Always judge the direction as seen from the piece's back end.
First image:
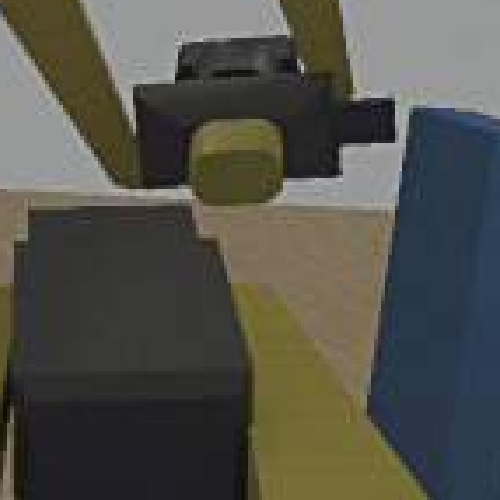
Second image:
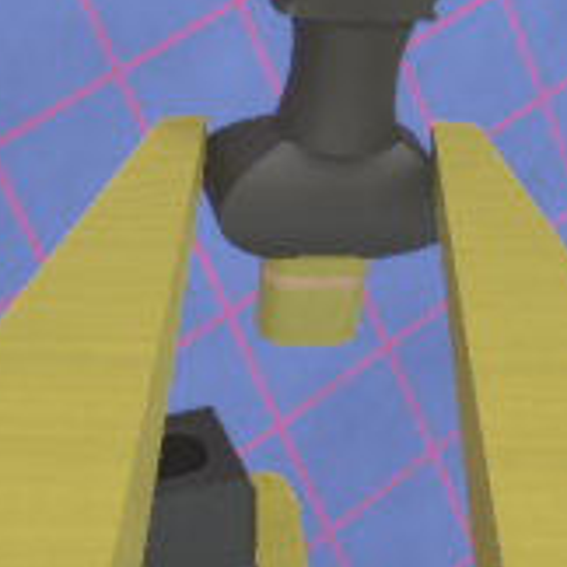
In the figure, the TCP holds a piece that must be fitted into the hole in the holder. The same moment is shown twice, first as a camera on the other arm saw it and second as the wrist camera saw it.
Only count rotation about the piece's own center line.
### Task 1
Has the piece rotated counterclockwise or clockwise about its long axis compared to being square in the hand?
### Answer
Counterclockwise
